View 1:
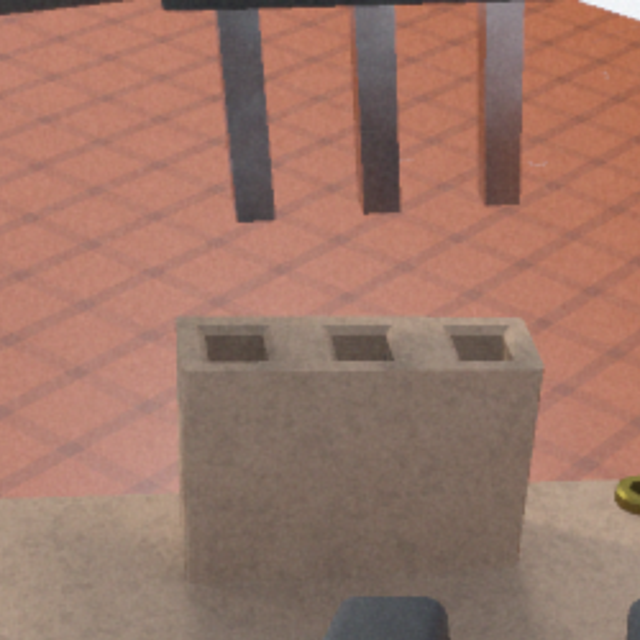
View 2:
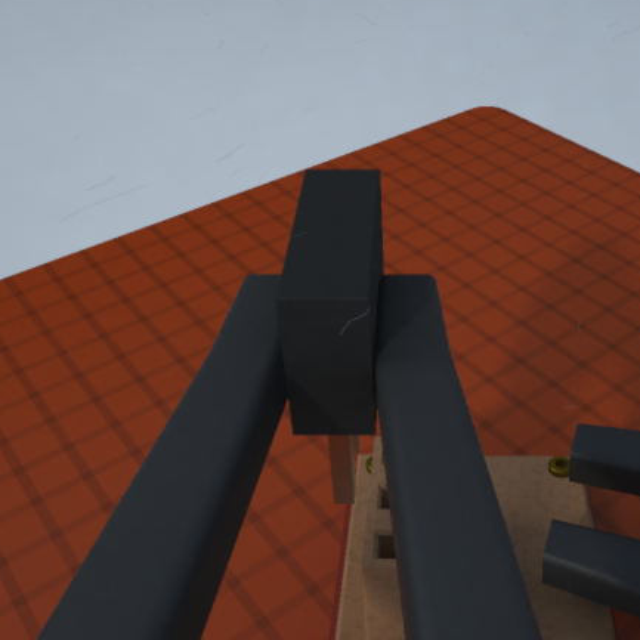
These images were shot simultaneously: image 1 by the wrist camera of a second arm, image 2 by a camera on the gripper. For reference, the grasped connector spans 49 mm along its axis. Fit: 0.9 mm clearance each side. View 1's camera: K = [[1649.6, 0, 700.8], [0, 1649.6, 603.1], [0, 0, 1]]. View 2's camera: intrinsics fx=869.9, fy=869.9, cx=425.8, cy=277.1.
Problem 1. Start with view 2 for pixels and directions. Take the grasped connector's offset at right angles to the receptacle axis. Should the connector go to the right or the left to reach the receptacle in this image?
The right
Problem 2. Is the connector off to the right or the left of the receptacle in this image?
The left
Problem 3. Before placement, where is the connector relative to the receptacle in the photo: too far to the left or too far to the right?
It's too far to the left.
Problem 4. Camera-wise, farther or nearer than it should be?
Farther
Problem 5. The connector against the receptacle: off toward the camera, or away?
away
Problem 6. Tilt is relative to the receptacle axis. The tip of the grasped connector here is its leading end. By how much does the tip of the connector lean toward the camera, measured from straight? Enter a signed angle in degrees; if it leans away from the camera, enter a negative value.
-5°
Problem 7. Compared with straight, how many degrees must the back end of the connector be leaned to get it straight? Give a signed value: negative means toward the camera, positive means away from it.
+5°
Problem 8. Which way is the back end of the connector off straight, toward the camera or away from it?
Toward the camera, by 5°.
